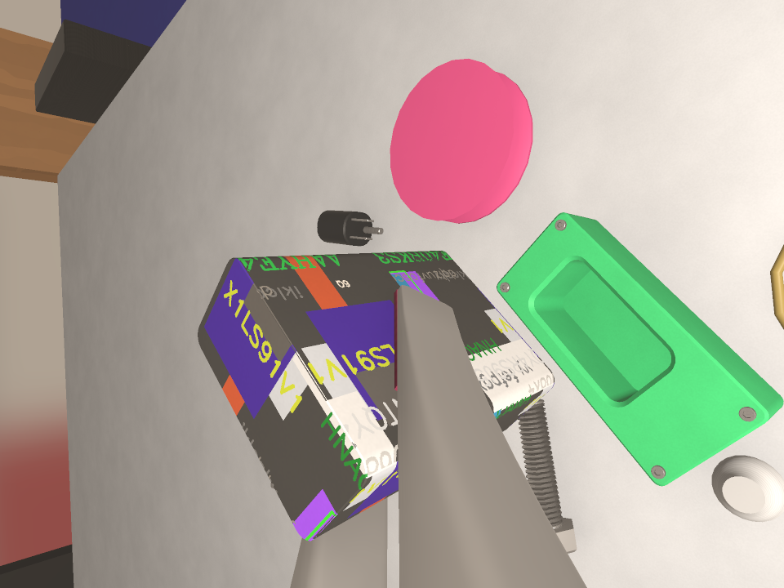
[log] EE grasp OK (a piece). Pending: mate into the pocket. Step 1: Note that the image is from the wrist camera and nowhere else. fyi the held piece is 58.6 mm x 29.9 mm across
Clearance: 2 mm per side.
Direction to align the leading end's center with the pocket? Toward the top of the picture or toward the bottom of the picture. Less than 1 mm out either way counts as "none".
Down

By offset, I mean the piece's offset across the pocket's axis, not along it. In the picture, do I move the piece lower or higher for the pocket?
Move it lower in the picture.

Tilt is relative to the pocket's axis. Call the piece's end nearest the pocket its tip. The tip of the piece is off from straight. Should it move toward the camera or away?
toward

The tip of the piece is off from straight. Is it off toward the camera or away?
away

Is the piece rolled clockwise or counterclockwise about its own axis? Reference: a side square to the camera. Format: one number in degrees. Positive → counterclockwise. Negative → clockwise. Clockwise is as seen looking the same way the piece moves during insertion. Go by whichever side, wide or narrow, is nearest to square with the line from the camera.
+28.1

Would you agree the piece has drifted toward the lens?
No
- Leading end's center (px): [468, 338]
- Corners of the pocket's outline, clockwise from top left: [574, 254], [676, 360], [615, 408], [527, 303]
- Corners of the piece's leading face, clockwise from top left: [440, 245], [560, 380], [498, 436], [396, 305]
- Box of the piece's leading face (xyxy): [396, 245, 560, 436]
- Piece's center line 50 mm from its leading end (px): [362, 367]
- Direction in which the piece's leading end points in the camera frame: [0.67, -0.08, 0.74]
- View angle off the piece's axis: 34.7°
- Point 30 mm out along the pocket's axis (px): [562, 333]
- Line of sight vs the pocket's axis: 23.8°
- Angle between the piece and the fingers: 50.1°
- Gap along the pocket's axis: 89 mm
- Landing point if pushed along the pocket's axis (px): [587, 325]
